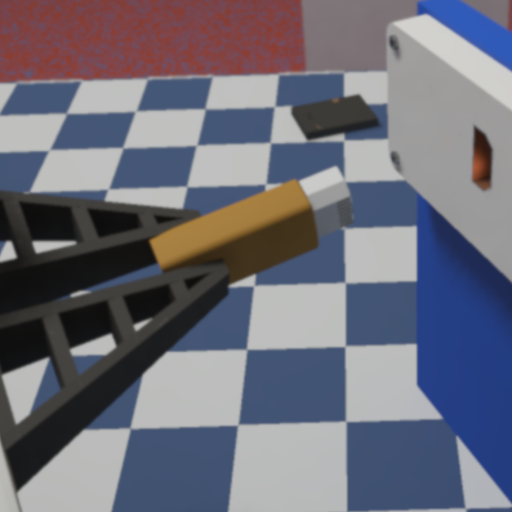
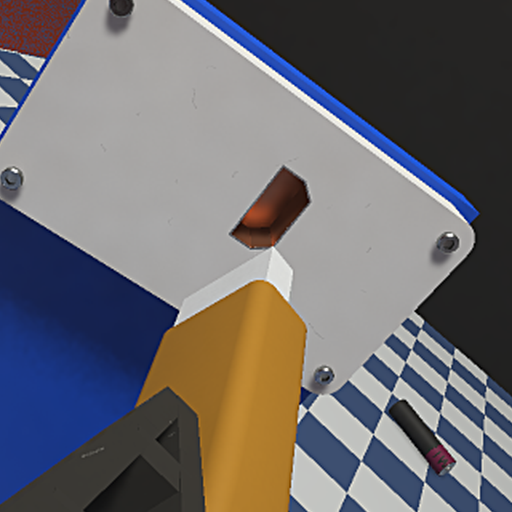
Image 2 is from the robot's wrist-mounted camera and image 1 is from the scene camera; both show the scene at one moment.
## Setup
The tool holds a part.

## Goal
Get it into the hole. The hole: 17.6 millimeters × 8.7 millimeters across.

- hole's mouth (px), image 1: (482, 161)
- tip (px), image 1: (346, 197)
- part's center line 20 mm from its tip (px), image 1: (274, 227)
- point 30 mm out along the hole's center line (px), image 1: (383, 193)
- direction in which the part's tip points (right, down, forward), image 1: [0.90, -0.36, 0.23]
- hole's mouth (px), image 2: (273, 213)
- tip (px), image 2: (244, 292)
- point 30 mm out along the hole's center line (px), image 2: (286, 280)
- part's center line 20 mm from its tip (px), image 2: (222, 375)
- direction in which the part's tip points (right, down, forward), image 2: [0.17, -0.48, 0.86]
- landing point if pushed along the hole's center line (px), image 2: (238, 205)
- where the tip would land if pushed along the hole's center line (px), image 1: (468, 158)
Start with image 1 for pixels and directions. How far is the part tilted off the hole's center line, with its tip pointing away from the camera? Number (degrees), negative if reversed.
-10
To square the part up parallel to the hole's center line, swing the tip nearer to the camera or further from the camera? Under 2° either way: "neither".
further
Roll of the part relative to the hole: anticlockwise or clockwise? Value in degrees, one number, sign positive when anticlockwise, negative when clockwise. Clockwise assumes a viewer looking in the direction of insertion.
-16
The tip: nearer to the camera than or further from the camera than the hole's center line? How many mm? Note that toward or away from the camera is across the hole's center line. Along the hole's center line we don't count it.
7.1 mm further
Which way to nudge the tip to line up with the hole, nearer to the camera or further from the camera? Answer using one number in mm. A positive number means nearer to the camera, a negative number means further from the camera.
+7.1
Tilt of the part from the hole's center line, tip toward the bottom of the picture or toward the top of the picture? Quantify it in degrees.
5° up
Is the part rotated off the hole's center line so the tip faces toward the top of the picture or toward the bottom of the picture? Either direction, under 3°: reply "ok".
up
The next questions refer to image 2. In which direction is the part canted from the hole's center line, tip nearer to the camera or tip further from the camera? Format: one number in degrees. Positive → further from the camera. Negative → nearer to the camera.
-4
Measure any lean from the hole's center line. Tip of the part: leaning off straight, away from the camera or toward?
Toward
